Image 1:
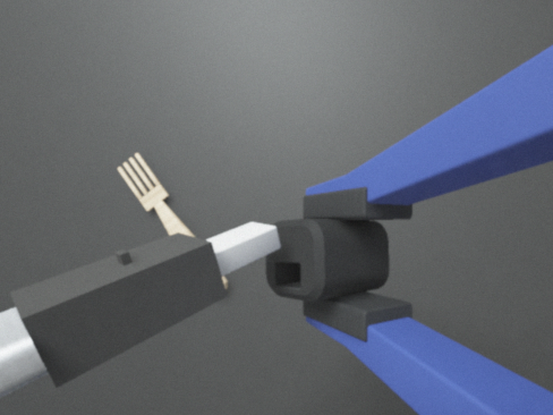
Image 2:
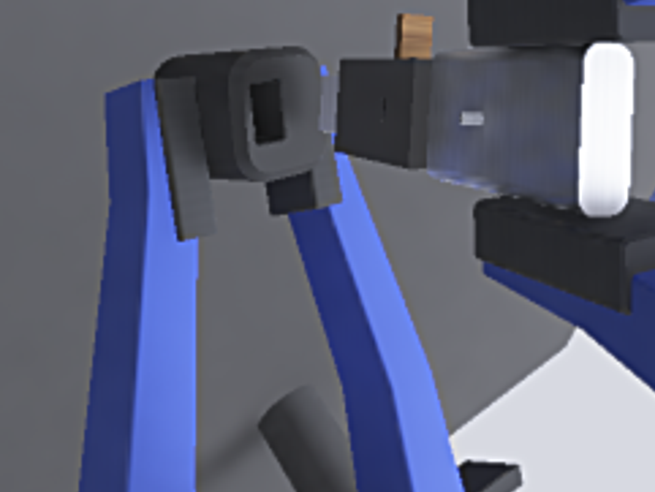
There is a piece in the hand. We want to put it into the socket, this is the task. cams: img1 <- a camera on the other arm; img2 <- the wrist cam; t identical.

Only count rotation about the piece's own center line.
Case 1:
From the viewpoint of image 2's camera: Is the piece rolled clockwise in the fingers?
yes
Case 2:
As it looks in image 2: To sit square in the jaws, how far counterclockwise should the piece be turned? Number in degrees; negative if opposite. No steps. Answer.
5.2
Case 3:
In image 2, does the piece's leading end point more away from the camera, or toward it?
away
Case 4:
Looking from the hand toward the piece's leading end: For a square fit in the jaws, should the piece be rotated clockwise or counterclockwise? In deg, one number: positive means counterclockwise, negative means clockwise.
5.2
